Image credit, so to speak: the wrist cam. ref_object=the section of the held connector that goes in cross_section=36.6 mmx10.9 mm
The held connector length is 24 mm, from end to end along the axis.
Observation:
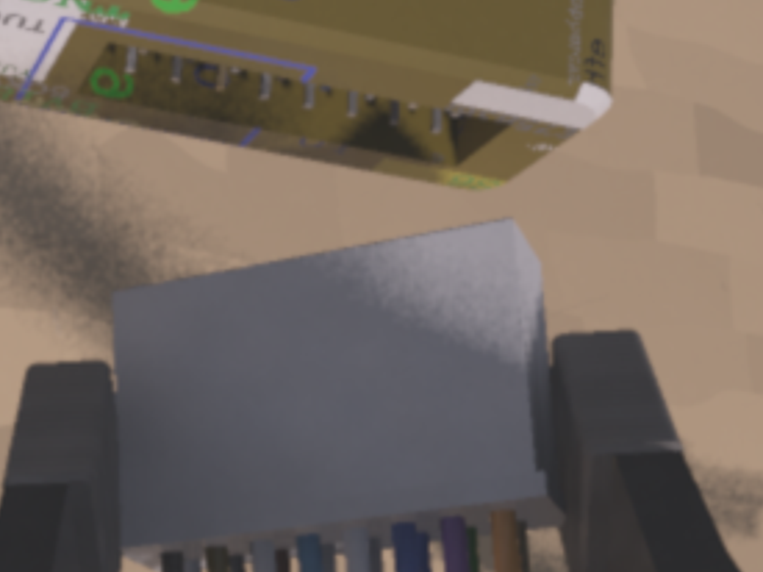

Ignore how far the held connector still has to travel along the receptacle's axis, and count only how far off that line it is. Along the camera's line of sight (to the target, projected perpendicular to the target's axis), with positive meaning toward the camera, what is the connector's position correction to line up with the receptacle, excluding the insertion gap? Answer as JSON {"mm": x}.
{"mm": 4.4}
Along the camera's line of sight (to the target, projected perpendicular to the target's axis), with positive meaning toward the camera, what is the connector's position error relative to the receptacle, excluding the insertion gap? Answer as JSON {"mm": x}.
{"mm": -4.4}
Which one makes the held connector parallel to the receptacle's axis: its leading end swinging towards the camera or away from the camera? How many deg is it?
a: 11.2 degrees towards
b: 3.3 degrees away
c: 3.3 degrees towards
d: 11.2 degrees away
c
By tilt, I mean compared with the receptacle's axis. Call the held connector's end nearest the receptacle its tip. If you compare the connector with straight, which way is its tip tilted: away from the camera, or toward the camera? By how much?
Away from the camera, 3.3 degrees
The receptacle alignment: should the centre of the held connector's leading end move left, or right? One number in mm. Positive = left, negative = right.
+3.6
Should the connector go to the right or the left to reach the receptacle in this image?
The left
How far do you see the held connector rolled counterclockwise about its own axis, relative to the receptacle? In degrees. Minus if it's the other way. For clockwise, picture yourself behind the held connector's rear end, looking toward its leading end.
+39.9
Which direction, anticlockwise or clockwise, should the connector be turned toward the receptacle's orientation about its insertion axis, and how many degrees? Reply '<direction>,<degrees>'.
clockwise,39.9
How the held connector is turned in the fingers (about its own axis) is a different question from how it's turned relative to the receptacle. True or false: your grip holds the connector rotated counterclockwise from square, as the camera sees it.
True
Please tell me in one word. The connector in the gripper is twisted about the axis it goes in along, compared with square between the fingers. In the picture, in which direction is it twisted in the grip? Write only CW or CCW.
CCW
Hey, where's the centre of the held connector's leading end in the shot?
(323,274)
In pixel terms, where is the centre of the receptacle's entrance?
(293,108)
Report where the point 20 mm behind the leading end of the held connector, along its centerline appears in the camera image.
(336,490)
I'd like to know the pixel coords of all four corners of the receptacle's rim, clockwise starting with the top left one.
(108,41), (513,123), (456,167), (75,93)
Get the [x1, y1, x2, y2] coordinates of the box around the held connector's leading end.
[112, 215, 540, 326]
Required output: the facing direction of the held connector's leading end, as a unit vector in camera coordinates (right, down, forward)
[-0.03, -0.96, 0.28]
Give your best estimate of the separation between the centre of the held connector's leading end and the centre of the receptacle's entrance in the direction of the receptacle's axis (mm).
13.8 mm
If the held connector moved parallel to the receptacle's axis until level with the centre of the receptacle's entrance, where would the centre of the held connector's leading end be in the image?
(332,130)
